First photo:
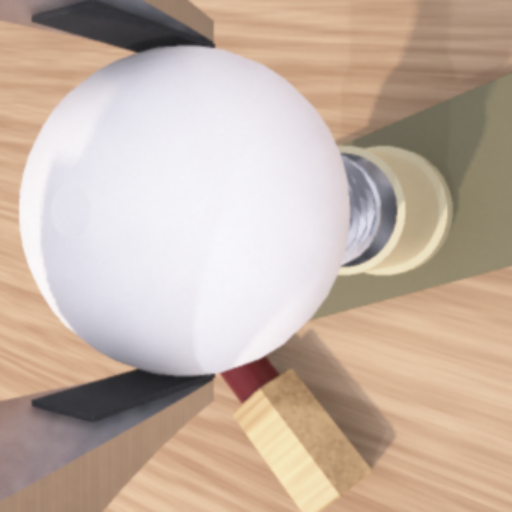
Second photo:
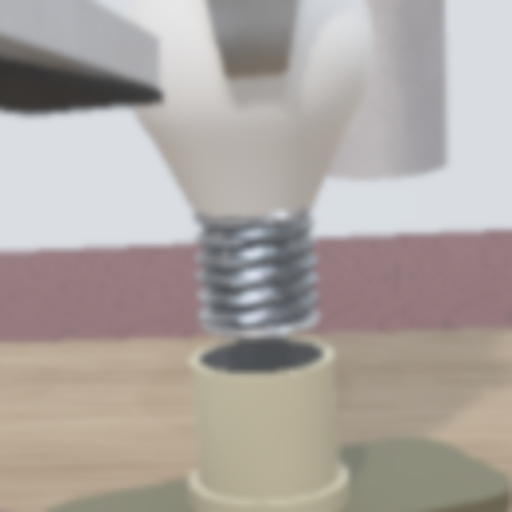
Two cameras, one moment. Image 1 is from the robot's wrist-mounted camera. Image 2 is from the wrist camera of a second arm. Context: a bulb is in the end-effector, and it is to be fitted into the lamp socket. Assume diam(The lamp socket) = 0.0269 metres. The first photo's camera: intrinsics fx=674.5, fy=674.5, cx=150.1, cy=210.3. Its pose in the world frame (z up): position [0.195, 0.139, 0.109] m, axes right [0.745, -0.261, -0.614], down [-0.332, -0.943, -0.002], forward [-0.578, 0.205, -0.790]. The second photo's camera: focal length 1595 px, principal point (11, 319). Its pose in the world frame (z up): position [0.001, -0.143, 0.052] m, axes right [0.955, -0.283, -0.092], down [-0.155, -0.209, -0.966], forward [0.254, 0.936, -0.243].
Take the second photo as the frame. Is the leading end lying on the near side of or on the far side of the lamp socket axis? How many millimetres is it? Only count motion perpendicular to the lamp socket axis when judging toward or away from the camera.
0.1 mm to the near side
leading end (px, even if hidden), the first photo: (327, 210)
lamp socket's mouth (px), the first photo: (339, 210)
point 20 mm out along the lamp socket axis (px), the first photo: (302, 210)
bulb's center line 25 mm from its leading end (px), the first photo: (276, 210)
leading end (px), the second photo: (259, 324)
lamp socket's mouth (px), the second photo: (261, 356)
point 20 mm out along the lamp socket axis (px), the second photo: (256, 264)
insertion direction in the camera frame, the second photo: [0.09, 0.97, 0.24]
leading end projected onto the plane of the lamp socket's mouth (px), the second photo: (261, 356)
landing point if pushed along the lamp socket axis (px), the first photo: (339, 210)
